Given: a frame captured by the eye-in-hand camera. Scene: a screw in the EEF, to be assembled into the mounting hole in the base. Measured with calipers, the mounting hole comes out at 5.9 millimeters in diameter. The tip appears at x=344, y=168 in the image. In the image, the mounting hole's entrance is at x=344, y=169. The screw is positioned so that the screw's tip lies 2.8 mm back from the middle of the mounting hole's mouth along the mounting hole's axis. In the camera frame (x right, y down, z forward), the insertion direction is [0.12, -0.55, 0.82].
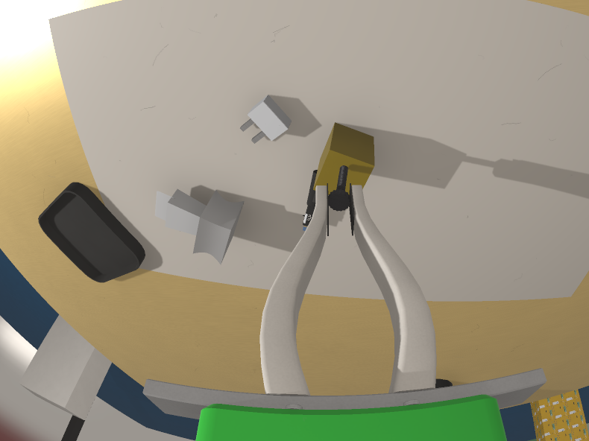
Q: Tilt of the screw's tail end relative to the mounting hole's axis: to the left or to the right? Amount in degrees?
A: 1 degree left
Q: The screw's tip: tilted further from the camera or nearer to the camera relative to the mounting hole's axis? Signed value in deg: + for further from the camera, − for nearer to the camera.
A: 0
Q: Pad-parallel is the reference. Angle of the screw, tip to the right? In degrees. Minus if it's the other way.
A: 8
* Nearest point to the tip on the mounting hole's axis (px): x=343, y=172
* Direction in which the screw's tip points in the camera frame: [0.14, -0.55, 0.82]
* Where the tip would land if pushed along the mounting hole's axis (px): x=344, y=166
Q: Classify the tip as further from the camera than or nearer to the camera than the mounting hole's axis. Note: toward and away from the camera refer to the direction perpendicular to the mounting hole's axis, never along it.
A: Nearer
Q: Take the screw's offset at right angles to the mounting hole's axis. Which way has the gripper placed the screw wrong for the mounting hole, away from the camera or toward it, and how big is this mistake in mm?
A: Toward the camera, 2.6 mm.
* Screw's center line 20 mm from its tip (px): x=341, y=187
